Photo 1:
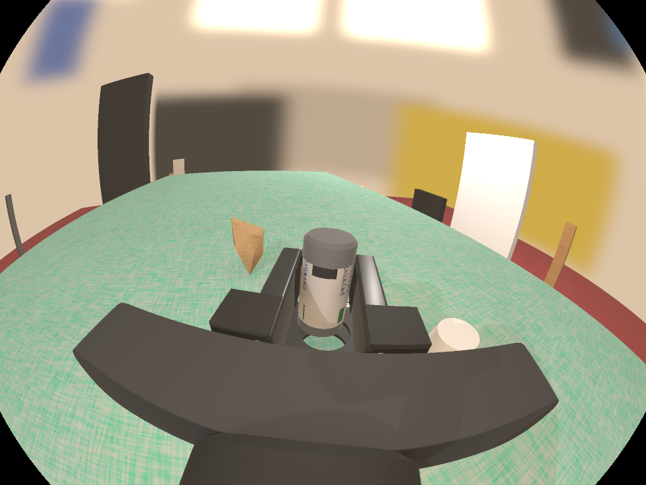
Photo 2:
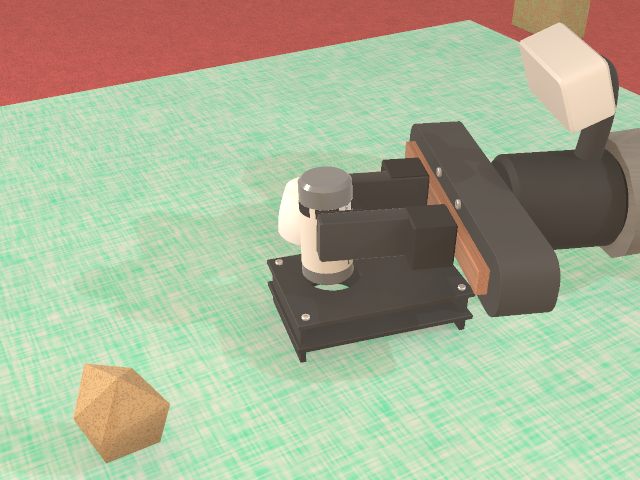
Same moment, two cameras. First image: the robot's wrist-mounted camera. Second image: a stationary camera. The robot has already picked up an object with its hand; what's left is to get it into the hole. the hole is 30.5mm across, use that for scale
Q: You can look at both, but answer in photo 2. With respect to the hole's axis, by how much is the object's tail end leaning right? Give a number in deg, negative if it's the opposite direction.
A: -2
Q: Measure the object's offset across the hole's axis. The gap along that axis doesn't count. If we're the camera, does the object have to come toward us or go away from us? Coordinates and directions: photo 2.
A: away from us
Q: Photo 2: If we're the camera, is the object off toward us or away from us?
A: toward us
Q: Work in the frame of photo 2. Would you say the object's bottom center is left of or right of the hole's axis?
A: Left
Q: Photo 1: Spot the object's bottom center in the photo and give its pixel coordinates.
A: (319, 324)
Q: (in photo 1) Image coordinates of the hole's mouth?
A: (325, 331)
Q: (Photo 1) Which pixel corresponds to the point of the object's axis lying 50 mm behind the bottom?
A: (329, 248)
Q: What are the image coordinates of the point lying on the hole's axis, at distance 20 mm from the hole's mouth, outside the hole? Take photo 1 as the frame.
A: (328, 306)
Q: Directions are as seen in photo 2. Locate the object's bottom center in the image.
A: (327, 272)
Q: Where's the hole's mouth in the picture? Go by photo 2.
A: (331, 273)
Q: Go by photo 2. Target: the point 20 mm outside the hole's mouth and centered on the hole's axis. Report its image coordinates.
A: (332, 242)
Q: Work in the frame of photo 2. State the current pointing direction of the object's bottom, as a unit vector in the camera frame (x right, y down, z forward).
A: [0.04, 0.85, 0.52]
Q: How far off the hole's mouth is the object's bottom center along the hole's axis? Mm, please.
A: 3.3 mm
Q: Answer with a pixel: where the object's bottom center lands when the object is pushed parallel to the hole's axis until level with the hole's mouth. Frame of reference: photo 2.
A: (327, 277)
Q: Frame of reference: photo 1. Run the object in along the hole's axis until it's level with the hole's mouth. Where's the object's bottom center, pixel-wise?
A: (319, 327)
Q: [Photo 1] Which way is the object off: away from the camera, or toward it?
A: away
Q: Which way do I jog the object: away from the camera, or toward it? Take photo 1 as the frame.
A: toward
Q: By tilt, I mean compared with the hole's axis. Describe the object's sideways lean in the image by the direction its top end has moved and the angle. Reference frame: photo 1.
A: Right, 2°
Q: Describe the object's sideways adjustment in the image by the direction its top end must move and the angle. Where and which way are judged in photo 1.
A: Left, 2°
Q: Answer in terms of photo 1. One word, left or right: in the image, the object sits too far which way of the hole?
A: left
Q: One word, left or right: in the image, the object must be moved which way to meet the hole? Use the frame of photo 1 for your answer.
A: right
